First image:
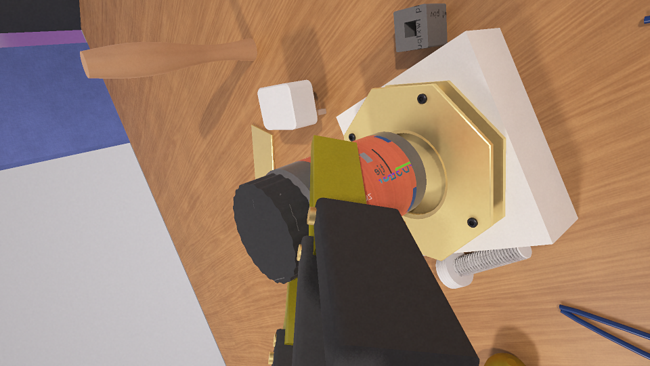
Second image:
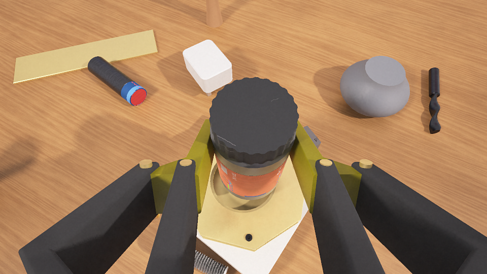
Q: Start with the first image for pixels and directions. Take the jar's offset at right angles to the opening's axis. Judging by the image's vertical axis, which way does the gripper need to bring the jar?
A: Down
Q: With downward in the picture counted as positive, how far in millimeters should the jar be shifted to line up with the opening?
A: +4.6 mm
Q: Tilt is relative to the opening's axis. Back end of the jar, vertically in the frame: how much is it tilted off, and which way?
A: 1.7°, down
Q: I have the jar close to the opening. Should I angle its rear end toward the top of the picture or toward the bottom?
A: Top
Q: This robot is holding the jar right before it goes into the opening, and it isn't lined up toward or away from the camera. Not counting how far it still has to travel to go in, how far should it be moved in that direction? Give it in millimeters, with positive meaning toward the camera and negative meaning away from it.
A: -2.7 mm
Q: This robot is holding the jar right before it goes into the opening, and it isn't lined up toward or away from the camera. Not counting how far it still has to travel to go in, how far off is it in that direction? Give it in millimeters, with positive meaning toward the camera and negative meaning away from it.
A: +2.7 mm
